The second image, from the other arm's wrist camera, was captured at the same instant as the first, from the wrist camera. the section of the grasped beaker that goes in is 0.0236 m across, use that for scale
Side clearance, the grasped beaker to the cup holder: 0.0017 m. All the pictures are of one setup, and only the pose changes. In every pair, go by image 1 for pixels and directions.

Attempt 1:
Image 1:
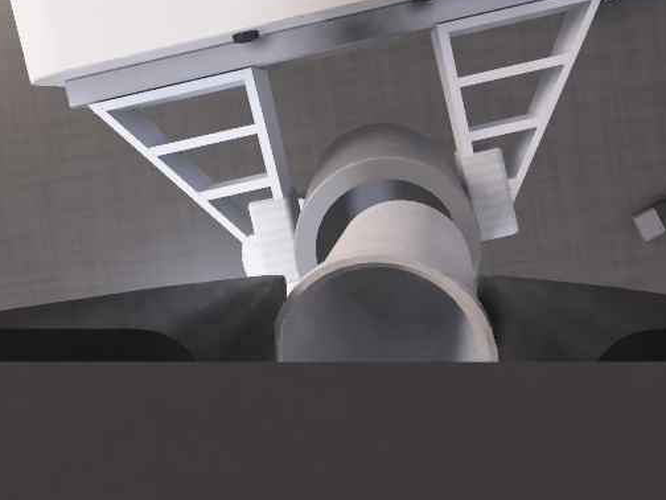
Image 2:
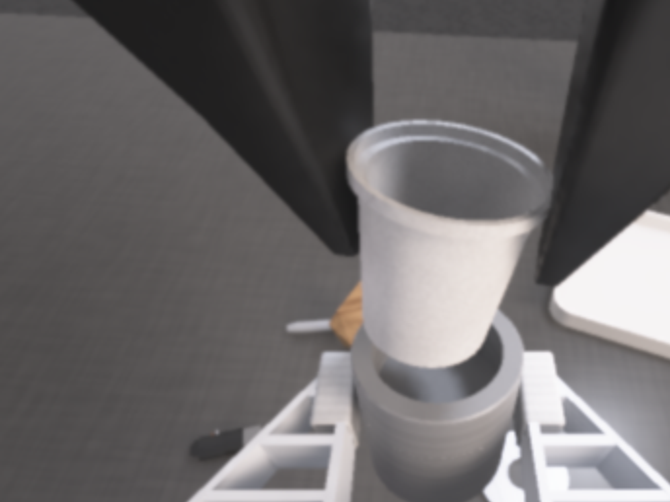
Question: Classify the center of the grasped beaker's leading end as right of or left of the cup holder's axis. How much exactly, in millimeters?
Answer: right, 2 mm
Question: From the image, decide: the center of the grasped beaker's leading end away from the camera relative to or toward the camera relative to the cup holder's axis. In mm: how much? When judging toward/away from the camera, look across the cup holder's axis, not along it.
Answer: 0 mm
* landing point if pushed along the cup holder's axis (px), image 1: (400,249)
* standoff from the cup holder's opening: 8 mm

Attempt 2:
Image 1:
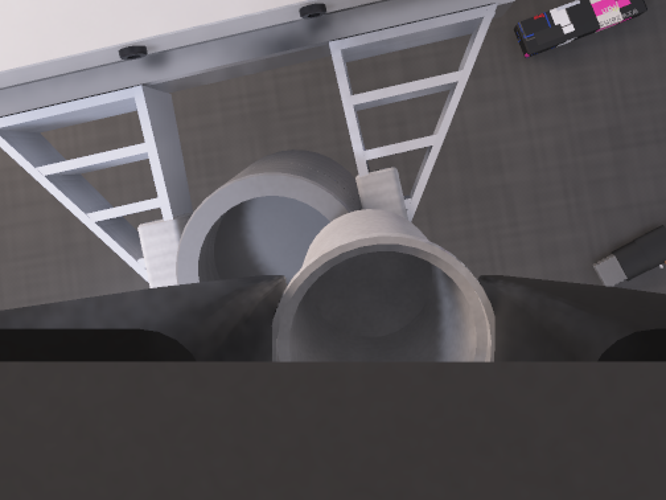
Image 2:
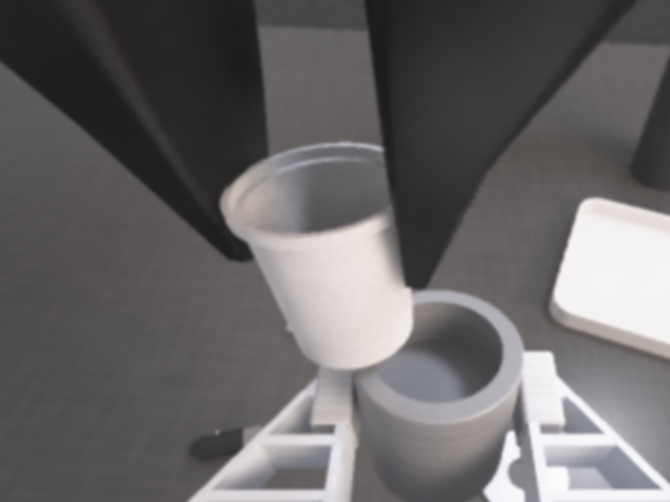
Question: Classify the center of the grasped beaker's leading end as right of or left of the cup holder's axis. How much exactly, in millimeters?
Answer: right, 17 mm
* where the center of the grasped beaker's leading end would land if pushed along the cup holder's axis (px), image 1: (370,271)
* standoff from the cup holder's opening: 2 mm

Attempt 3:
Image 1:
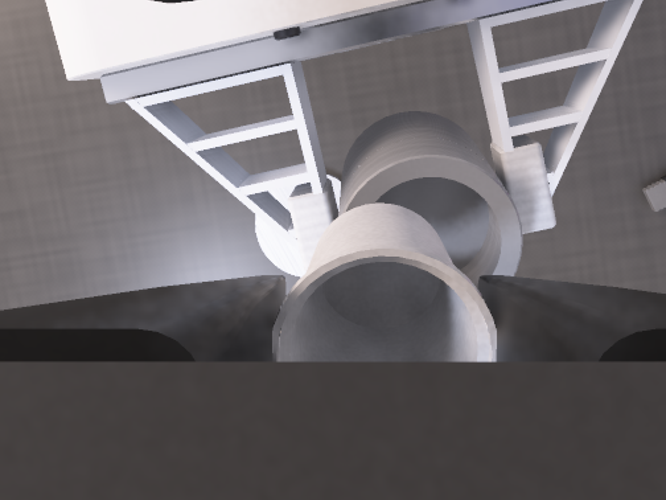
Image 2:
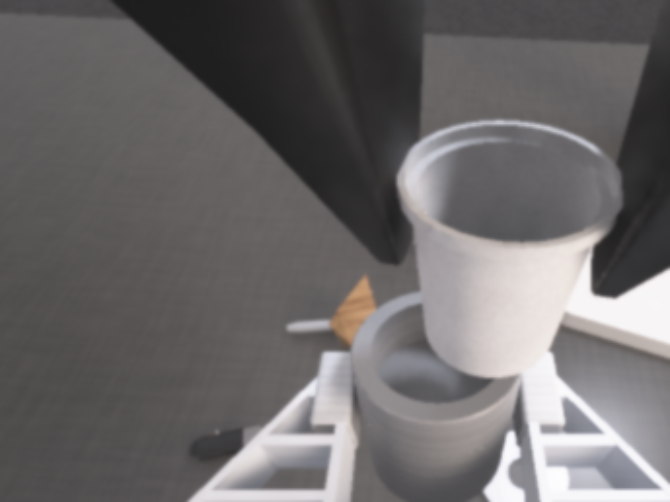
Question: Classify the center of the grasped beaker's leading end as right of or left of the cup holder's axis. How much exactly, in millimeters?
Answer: left, 10 mm
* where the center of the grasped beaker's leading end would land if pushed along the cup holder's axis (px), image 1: (378,248)
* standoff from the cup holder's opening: 9 mm

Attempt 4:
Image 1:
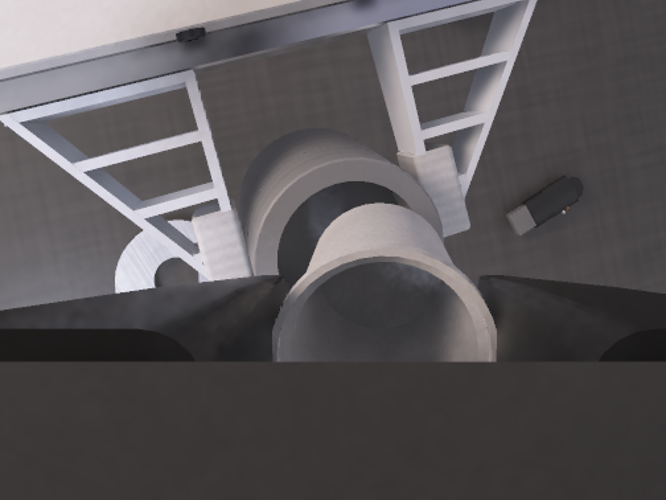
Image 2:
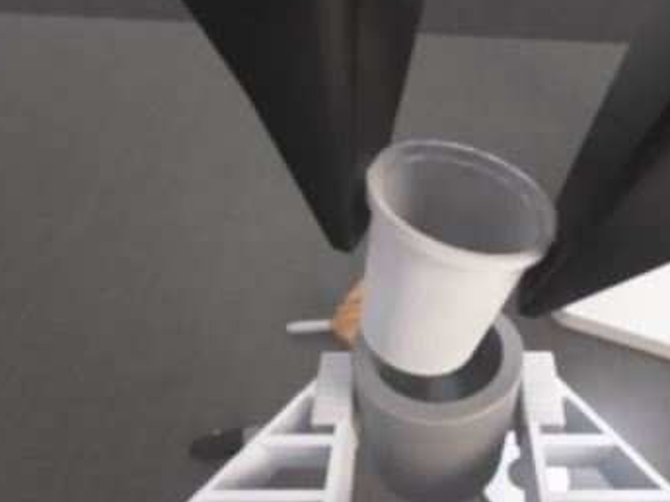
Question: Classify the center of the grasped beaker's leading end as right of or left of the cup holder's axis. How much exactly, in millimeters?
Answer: right, 4 mm
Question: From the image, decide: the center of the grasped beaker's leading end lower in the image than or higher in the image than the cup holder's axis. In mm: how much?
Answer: lower, 2 mm
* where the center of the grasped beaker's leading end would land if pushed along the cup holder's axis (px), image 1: (374,261)
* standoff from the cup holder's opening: 4 mm
